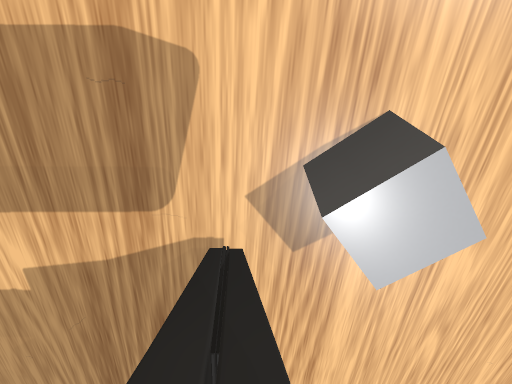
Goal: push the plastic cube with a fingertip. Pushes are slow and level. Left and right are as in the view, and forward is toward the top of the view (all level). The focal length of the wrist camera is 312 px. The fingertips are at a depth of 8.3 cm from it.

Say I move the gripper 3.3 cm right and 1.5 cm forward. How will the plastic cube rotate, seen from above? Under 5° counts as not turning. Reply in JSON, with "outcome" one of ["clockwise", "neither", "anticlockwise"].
{"outcome": "anticlockwise"}

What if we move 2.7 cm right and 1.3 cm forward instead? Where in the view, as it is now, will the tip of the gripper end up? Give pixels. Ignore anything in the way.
(332, 229)
